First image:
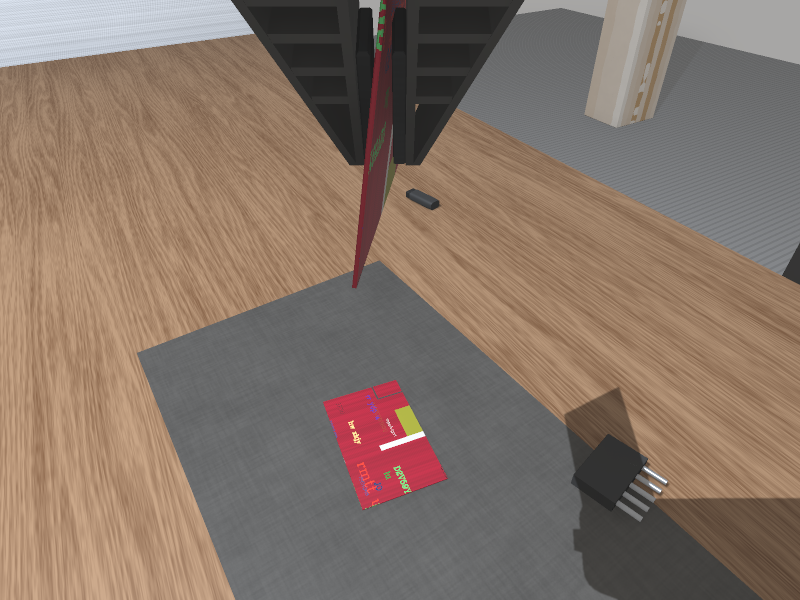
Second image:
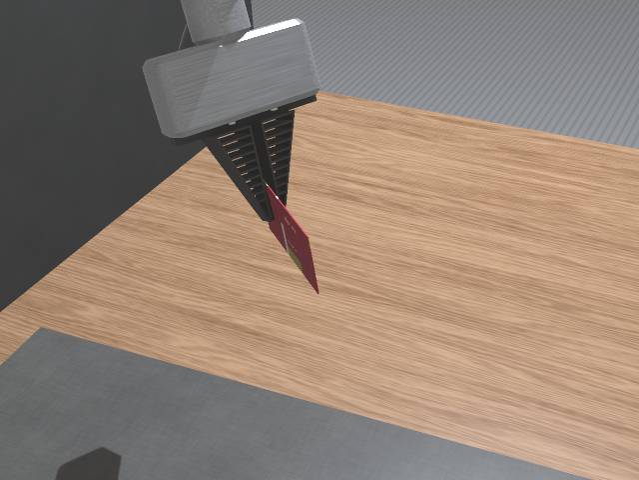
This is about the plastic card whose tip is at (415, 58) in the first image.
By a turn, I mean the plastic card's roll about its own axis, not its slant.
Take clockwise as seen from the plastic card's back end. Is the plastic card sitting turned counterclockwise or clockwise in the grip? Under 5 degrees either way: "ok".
Clockwise
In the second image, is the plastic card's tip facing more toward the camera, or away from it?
Toward
